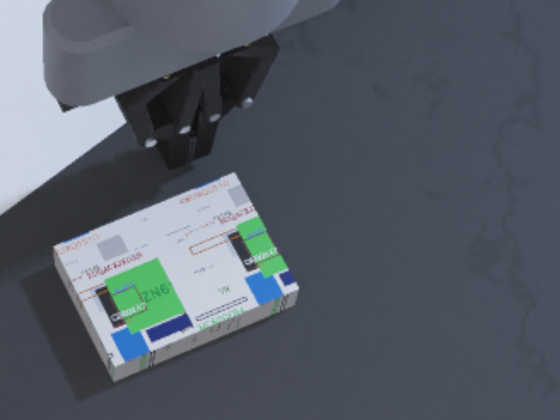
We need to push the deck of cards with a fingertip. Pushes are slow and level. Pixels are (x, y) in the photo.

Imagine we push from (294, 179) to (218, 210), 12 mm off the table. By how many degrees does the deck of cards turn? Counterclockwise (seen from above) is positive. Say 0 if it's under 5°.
7
